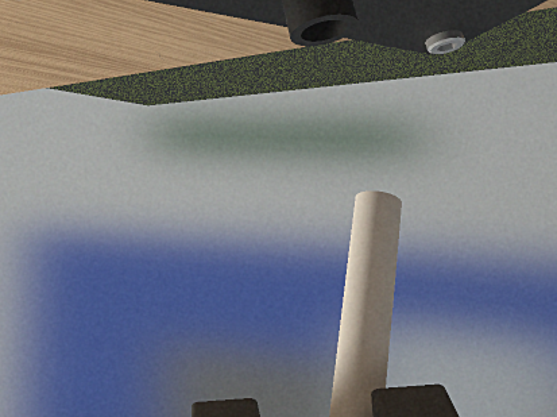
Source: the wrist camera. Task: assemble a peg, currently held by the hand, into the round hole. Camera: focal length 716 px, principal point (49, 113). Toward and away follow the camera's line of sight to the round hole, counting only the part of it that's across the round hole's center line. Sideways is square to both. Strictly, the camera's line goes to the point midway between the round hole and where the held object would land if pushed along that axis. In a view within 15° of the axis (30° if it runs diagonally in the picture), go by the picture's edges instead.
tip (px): (378, 200)
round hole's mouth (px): (323, 31)
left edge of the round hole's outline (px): (300, 36)
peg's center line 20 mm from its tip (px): (362, 357)
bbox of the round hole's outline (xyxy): [300, 19, 347, 41]
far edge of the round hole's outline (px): (326, 39)
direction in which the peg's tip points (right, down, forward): [0.29, -0.85, 0.44]
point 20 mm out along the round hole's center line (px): (357, 169)
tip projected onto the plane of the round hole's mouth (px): (337, 35)
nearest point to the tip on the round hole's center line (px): (364, 198)

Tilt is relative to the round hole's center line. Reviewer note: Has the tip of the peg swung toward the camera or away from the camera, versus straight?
The tip has swung 14° away from the camera.

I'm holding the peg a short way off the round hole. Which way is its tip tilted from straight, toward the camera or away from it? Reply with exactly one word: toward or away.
away

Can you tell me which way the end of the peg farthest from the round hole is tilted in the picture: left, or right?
Left

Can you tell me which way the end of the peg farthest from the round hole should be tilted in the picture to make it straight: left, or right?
Right

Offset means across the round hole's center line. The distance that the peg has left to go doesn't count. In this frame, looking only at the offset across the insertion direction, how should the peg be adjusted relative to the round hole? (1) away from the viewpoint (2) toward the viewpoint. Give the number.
2

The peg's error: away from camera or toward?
Away from the camera.

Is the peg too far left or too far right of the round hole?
right

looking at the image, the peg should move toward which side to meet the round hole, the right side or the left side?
the left side
